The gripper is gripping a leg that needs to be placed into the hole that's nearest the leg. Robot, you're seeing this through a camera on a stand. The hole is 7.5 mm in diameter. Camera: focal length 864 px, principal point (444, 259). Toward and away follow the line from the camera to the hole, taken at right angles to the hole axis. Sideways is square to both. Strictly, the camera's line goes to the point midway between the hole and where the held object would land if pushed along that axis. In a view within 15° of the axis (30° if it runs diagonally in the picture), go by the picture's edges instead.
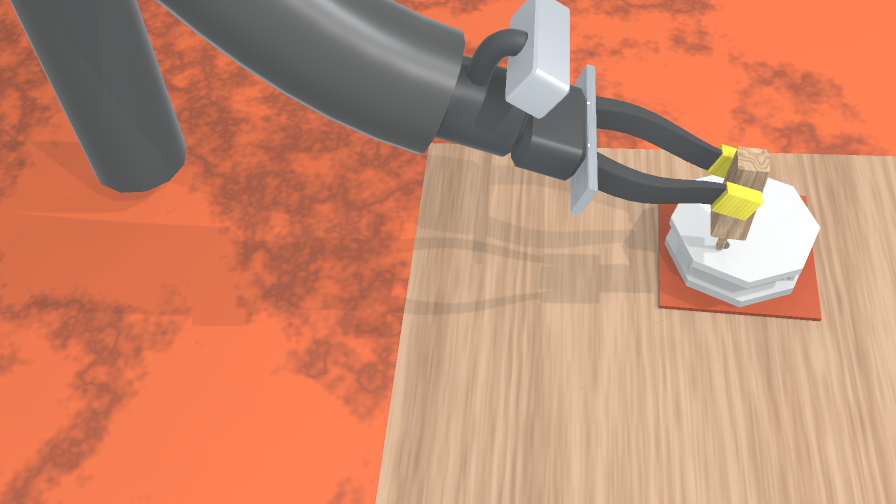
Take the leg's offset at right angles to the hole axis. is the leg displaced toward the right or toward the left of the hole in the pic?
toward the left
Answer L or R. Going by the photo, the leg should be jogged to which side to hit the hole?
R
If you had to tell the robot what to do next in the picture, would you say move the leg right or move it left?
I'd say move it right.
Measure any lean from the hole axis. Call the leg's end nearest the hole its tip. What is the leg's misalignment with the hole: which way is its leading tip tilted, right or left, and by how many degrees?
Left, 2 degrees
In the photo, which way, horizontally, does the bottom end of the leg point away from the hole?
Left
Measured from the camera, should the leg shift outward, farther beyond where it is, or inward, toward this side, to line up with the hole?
Outward
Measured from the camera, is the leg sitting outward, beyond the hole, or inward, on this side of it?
Inward
